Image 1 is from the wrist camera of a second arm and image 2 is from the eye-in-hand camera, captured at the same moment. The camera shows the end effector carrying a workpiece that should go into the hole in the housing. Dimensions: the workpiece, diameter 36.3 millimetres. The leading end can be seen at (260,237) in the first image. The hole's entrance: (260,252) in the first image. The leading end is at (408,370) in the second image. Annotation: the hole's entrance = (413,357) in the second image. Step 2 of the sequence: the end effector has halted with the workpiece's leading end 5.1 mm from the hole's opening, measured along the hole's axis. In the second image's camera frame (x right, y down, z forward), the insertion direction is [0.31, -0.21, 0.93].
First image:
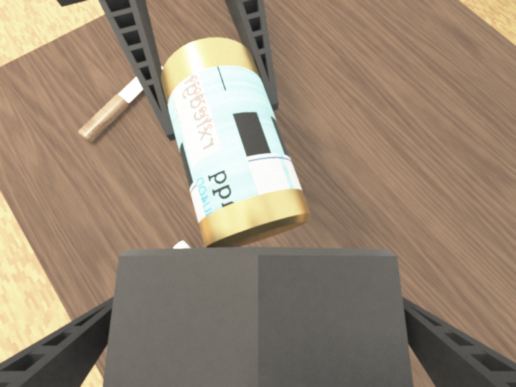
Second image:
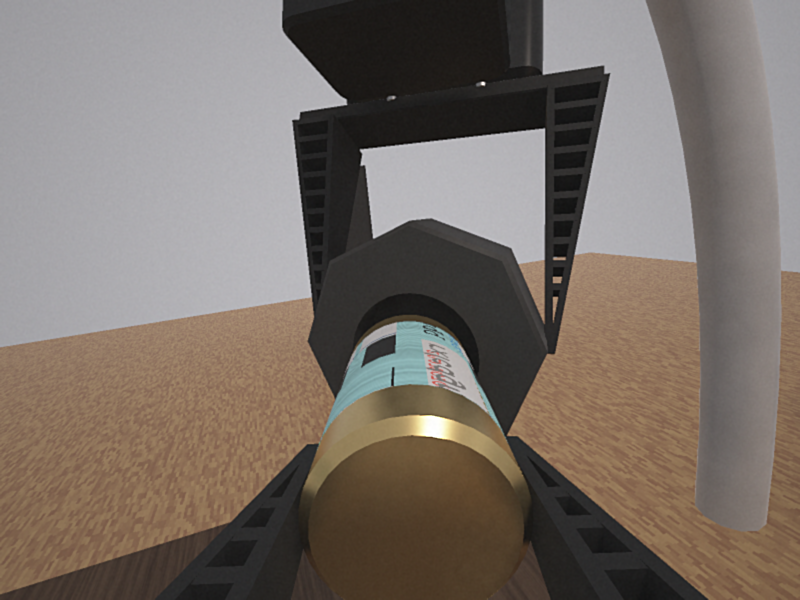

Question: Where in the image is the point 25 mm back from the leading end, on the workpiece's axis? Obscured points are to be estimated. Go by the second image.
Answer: (410,406)

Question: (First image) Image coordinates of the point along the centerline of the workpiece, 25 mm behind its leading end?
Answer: (239,169)

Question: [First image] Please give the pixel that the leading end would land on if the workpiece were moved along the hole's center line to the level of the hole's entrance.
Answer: (260,253)

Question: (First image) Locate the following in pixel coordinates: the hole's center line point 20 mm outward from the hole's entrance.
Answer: (260,192)

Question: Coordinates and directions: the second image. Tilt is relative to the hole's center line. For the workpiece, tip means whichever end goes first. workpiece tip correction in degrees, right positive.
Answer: 18

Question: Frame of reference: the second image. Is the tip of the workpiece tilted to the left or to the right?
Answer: The tip is tilted to the left.

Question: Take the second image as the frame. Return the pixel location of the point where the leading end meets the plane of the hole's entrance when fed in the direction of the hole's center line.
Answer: (413,364)

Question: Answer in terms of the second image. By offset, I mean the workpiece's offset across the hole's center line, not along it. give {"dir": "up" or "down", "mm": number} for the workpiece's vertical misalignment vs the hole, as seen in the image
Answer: {"dir": "down", "mm": 2.3}

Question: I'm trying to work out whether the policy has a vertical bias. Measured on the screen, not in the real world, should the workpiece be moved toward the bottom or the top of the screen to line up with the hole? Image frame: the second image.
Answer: Top

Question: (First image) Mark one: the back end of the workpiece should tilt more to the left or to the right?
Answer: right

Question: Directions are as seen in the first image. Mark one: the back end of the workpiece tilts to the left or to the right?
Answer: left
